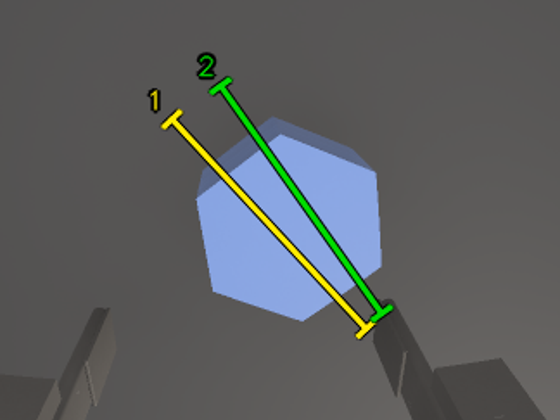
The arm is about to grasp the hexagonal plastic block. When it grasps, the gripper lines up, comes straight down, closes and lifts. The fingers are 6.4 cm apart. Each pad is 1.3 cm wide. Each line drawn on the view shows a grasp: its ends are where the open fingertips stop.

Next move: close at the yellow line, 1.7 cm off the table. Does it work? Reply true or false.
true
